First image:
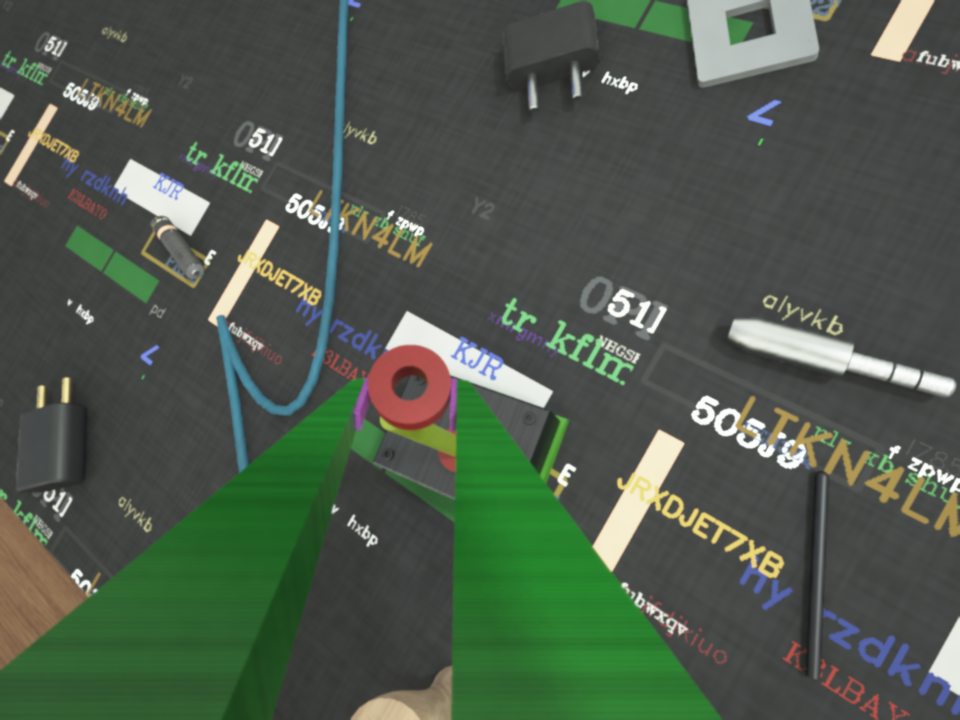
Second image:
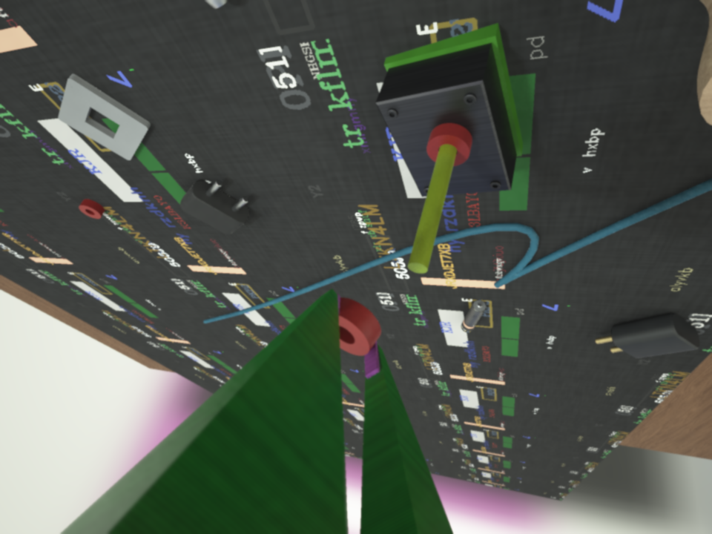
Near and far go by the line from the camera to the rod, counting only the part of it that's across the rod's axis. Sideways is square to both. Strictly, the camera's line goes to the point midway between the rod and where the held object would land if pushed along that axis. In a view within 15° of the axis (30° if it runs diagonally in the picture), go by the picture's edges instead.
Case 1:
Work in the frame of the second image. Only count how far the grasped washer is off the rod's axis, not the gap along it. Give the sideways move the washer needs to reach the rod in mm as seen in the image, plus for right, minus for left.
+14.0 mm
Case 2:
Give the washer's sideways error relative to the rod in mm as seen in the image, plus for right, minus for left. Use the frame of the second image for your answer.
-14.0 mm
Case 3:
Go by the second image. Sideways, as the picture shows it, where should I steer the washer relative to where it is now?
Further right
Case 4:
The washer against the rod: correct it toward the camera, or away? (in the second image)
away
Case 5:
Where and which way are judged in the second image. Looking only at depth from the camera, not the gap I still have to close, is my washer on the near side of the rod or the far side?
It's on the near side.
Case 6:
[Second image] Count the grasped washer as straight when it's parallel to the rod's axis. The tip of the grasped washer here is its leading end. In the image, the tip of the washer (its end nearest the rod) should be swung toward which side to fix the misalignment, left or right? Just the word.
left
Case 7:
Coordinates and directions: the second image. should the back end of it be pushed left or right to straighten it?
right
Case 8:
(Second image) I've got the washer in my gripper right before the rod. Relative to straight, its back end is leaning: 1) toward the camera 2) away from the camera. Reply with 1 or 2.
1
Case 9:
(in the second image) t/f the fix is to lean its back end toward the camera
false
